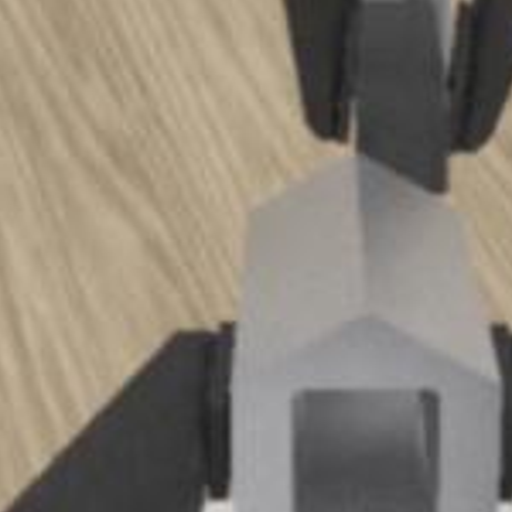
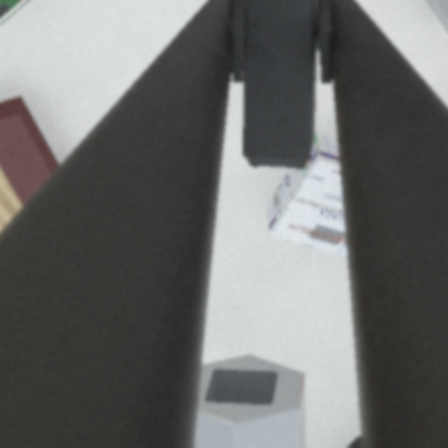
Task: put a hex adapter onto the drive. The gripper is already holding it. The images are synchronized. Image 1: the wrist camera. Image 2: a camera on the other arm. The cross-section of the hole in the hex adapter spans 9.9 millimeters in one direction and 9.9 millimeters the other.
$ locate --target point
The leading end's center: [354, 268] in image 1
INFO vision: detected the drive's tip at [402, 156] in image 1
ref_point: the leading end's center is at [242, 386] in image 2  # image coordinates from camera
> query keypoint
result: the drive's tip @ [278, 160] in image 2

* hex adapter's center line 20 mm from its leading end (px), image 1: [359, 347]
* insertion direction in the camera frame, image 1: [0.01, -0.37, 0.93]
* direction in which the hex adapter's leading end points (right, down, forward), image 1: [-0.02, -0.33, 0.94]
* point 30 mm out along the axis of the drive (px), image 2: [274, 354]
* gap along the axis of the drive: 35 mm
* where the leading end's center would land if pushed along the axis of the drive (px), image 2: [245, 160]
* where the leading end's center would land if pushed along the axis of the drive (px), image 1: [356, 149]
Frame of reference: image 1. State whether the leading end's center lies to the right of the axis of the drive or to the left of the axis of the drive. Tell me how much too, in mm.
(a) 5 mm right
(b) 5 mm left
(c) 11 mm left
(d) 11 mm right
b
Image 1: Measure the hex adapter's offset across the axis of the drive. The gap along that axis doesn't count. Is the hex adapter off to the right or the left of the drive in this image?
The left
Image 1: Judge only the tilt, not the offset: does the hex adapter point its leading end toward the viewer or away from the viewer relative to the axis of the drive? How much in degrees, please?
away, 2.1°
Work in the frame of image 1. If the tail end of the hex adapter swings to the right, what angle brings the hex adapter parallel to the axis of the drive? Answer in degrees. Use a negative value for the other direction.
-1.5
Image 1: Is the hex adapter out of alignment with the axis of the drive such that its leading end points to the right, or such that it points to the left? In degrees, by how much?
left, 1.5°
